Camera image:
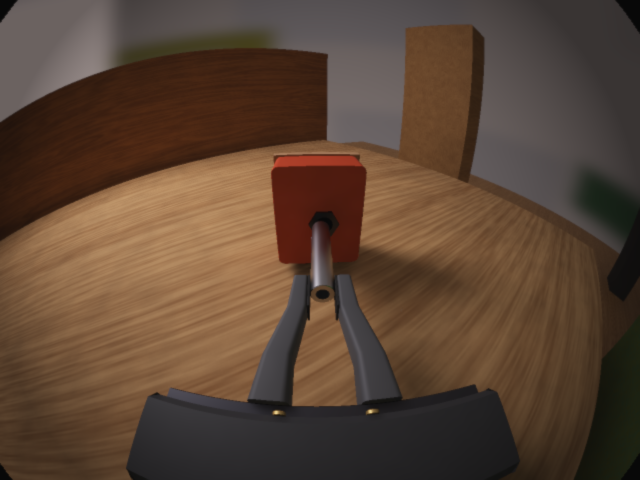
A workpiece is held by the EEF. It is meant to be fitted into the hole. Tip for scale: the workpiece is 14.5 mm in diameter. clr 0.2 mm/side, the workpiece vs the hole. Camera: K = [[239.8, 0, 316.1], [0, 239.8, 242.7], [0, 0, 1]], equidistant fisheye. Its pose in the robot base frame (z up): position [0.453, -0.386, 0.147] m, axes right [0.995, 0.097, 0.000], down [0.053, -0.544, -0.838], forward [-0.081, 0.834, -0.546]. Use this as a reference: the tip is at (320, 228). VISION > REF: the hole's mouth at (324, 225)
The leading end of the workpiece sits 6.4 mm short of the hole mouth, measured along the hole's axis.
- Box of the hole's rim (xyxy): [315, 217, 332, 232]
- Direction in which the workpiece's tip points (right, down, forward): [0.00, -0.55, 0.84]
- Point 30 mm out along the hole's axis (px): (327, 244)
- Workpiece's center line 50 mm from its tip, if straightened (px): (325, 267)
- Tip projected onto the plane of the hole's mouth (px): (320, 225)

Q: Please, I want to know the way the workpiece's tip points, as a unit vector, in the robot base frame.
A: [-0.10, 1.00, 0.00]

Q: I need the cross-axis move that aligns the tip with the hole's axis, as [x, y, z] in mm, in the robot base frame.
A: [3.2, 0.5, 0.0]

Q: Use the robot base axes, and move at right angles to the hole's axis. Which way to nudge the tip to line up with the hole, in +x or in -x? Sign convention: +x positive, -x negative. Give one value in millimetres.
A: 3

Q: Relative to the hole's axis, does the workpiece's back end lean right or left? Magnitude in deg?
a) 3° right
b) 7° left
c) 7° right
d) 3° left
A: d

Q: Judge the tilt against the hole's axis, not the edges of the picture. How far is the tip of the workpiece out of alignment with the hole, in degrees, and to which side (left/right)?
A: 3 degrees, right

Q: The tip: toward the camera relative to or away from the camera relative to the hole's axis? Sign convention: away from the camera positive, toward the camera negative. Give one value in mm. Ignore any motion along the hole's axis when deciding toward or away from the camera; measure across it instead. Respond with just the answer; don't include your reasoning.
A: 0

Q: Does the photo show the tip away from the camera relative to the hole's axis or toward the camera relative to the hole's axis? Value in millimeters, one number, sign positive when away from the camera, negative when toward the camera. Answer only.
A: 0
